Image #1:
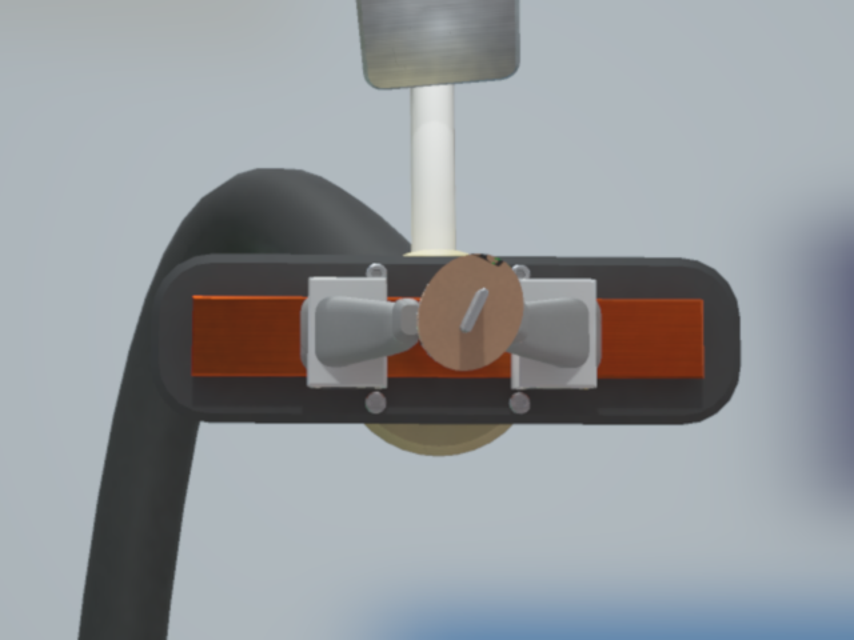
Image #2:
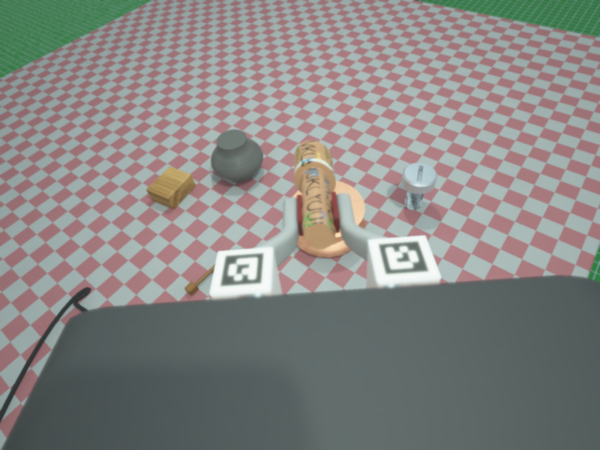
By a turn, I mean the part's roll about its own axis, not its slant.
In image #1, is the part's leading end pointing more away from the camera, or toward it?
Toward
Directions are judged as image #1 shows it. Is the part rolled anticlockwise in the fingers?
No
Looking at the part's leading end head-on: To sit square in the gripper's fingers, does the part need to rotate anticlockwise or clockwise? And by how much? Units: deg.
Anticlockwise, 25 degrees
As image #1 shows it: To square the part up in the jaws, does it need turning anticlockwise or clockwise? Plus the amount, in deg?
Anticlockwise, 25 degrees
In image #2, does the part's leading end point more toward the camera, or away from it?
Away
